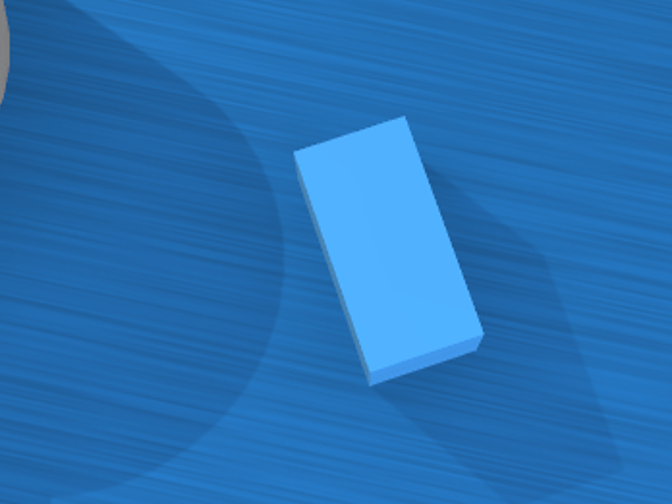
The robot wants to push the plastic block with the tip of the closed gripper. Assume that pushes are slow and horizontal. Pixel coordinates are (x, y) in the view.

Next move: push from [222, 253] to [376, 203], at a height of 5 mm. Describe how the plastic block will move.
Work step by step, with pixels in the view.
In the view, it goes mostly right.
The center of mass is at [386, 253]. Projected to the push's height, it's at [386, 258].
The push's line passes above the center of mass.
Pushing right, above the center of mass, turns it clockwise.
Answer: It slides, and turns clockwise by about 40° (seen from above).
